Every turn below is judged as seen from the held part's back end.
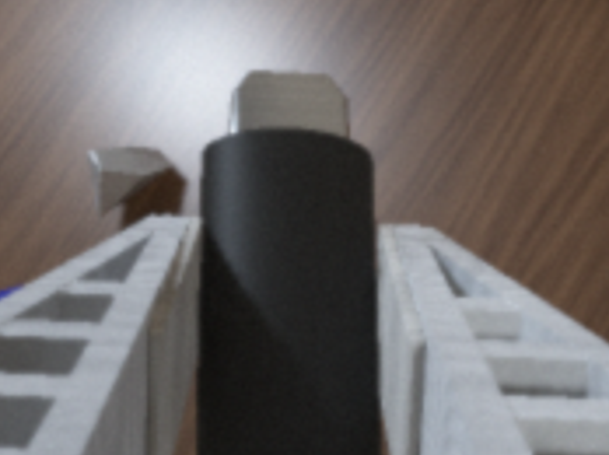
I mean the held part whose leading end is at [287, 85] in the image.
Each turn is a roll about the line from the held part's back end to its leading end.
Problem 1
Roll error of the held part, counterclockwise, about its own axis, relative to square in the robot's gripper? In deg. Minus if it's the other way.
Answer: -5
